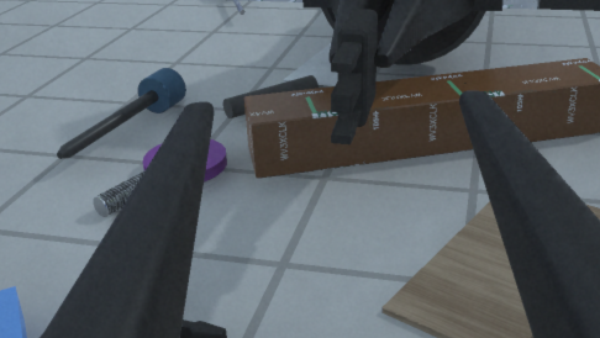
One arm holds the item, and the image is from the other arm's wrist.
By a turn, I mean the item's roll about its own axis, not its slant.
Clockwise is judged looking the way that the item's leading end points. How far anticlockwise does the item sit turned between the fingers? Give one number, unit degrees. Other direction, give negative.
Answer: 2
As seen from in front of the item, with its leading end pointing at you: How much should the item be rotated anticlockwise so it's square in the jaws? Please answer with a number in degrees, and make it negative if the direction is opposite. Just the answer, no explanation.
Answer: 2
